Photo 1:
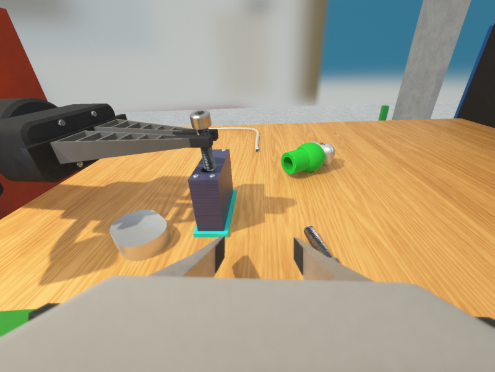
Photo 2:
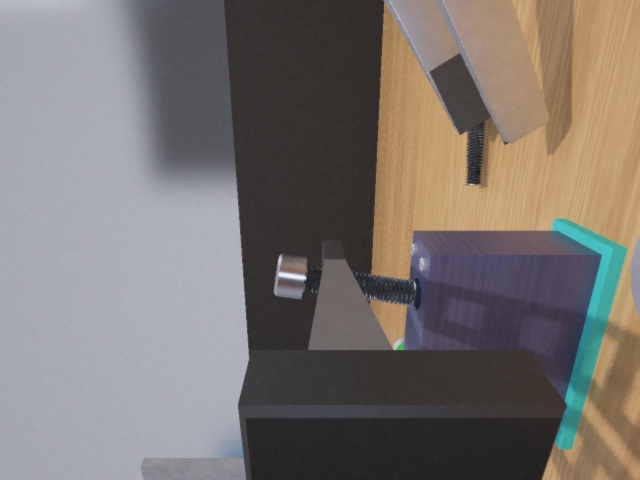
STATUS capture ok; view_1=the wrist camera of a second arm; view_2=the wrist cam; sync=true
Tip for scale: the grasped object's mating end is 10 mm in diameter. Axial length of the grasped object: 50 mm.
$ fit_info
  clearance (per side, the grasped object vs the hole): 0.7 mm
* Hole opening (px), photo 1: (207, 169)
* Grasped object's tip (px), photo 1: (210, 168)
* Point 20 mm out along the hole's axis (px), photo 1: (204, 148)
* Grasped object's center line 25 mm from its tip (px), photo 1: (205, 143)
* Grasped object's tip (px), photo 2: (412, 293)
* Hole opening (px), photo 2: (416, 293)
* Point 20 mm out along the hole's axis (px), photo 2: (361, 293)
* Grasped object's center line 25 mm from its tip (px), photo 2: (345, 283)
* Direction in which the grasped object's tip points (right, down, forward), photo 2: [0.99, 0.15, 0.06]
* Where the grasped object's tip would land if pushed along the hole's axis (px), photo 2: (415, 293)
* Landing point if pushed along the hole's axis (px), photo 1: (210, 169)
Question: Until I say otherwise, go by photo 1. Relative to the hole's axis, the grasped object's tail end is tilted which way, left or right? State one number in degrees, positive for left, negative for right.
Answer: 3
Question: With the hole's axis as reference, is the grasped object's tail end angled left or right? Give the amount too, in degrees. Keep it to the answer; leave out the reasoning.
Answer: 3 degrees left
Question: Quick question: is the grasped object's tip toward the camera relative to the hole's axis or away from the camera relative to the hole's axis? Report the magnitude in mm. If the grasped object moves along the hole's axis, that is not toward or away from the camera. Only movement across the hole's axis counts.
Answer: 0.5 mm away
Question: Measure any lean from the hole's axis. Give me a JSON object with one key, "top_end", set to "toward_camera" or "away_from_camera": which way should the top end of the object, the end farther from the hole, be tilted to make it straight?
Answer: {"top_end": "away_from_camera"}
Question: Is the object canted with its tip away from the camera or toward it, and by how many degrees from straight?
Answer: Tip away from the camera, 9°
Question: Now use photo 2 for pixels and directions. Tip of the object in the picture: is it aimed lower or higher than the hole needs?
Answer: lower
